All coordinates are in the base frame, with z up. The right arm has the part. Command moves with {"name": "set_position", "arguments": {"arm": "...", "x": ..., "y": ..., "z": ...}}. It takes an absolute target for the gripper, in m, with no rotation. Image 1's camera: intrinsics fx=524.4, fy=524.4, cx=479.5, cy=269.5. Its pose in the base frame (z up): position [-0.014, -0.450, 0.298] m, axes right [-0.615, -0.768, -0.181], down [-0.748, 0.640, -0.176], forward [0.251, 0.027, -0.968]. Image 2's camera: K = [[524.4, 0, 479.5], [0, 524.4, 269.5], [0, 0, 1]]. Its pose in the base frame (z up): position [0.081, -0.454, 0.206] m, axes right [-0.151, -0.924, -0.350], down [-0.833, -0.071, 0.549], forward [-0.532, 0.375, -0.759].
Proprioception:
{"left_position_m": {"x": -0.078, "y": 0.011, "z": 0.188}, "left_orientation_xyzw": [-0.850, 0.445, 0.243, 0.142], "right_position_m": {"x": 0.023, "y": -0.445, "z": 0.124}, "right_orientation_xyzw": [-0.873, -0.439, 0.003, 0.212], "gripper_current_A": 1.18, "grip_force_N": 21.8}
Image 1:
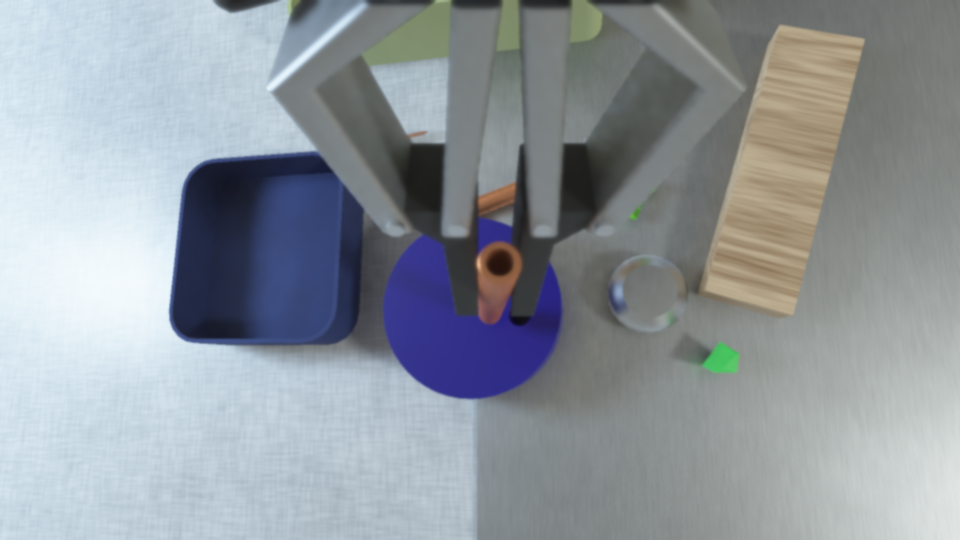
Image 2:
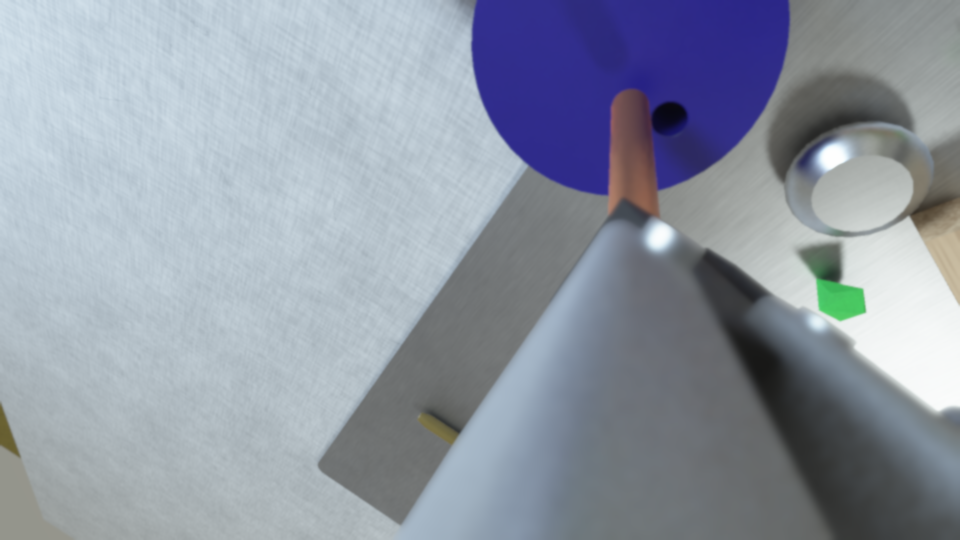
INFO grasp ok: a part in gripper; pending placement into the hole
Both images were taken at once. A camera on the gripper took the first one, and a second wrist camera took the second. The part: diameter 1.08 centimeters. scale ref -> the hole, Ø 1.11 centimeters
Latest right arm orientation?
[-0.873, -0.439, 0.003, 0.212]
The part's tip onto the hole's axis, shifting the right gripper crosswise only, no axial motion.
{"name": "set_position", "arguments": {"arm": "right", "x": 0.015, "y": -0.455, "z": 0.124}}
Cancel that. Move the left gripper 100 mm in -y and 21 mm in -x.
{"name": "set_position", "arguments": {"arm": "left", "x": -0.099, "y": -0.089, "z": 0.188}}
